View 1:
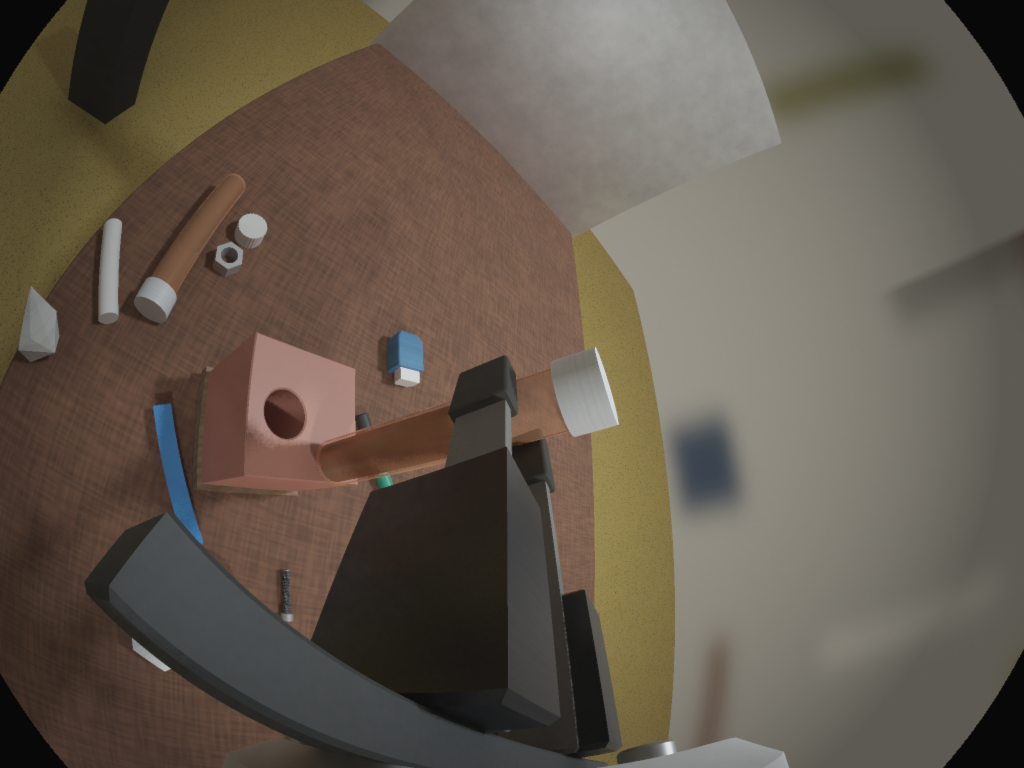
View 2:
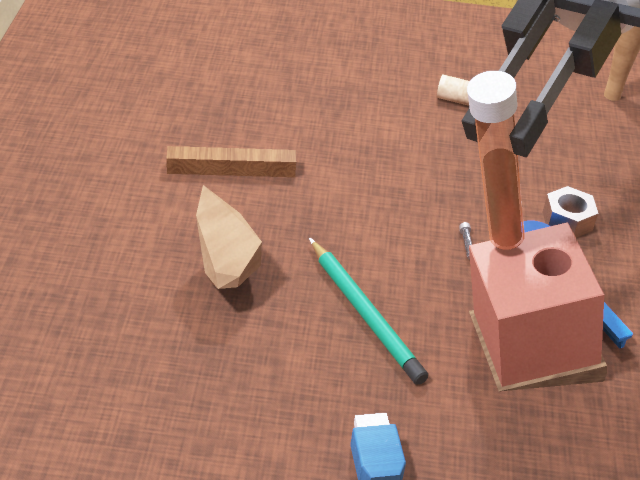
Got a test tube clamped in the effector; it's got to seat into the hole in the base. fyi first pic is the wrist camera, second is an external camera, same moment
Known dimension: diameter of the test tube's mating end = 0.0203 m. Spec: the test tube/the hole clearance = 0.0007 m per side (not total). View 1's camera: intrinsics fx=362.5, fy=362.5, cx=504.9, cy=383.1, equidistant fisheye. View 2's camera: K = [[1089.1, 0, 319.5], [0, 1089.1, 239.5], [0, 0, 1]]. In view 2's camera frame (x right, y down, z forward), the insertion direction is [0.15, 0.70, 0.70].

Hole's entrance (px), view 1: [285, 413]
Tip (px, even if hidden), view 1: [332, 463]
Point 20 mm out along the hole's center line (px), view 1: [310, 403]
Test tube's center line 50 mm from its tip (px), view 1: [421, 439]
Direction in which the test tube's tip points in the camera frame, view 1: [-0.90, 0.29, 0.32]
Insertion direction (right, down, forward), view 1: [-0.89, 0.25, 0.38]
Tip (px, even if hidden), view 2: [507, 237]
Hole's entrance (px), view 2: [552, 261]
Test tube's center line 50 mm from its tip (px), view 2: [501, 178]
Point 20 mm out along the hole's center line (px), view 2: [552, 237]
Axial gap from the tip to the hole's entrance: 7.0 mm
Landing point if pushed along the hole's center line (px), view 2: [507, 245]
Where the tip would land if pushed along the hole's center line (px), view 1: [323, 464]

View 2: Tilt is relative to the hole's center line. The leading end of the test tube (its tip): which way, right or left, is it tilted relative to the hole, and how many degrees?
Right, 2°

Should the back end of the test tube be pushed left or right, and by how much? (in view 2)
Right, 2°

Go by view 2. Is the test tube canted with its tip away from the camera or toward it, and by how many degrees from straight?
Tip away from the camera, 4°

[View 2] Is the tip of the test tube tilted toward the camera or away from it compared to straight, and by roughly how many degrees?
Away from the camera, 4°

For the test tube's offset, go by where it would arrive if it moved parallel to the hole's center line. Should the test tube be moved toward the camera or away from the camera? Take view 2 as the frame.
toward the camera

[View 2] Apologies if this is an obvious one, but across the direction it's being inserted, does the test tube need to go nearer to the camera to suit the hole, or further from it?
nearer

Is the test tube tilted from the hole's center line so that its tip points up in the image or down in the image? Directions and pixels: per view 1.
Down

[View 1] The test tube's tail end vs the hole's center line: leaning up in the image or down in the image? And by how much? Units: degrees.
Up, 2°

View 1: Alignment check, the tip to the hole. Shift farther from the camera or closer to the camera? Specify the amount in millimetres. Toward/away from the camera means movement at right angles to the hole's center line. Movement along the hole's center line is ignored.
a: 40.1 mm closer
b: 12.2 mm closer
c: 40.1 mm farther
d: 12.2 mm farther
b

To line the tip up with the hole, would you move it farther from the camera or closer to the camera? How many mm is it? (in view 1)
Closer, 12.2 mm
